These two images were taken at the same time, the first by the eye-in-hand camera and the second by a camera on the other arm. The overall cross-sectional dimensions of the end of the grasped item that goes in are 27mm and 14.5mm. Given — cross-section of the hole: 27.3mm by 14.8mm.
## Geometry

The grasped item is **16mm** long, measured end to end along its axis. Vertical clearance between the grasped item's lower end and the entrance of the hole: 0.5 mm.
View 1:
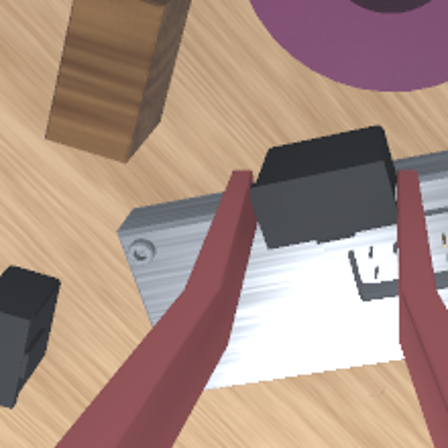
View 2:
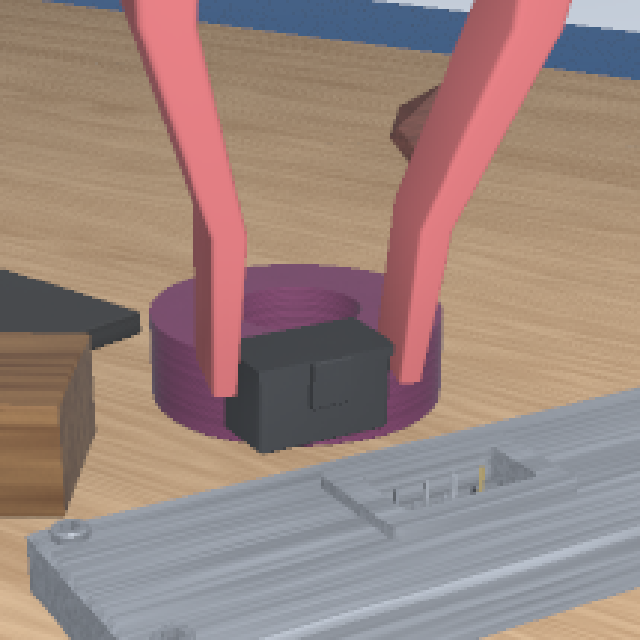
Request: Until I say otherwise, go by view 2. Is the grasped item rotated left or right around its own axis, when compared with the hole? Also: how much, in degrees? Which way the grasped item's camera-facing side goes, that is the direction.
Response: 1.0° right
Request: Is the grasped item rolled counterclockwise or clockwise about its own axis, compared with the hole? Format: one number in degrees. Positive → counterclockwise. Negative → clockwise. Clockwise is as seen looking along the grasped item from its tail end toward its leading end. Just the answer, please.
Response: 1.0
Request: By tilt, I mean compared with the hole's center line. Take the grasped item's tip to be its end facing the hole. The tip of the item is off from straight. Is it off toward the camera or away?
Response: away
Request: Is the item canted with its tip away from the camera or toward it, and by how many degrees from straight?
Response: Tip away from the camera, 1.9°
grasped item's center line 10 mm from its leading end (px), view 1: [327, 188]
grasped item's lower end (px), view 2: [305, 425]
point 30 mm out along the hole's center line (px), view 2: [457, 311]
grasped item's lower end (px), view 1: [332, 163]
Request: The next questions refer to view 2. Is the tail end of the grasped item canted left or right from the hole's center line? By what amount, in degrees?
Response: 1.7° right
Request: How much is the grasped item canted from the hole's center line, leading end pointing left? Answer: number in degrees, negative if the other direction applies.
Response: 1.7
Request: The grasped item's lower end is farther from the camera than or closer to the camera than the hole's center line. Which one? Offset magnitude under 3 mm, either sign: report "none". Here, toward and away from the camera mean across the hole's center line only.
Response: farther
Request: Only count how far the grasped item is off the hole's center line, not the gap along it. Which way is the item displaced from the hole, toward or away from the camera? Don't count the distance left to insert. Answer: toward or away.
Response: away
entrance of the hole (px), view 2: [450, 476]
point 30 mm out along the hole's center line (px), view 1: [408, 367]
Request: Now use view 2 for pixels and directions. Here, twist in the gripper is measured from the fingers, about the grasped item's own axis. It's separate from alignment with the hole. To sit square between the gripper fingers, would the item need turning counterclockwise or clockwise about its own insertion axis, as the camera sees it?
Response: Clockwise
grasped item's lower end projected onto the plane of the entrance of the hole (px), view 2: [305, 428]
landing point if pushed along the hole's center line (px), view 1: [332, 162]
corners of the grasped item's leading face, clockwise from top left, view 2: [221, 424], [347, 397], [389, 426], [260, 456]
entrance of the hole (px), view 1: [409, 267]
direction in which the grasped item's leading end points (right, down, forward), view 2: [-0.05, 0.90, 0.44]
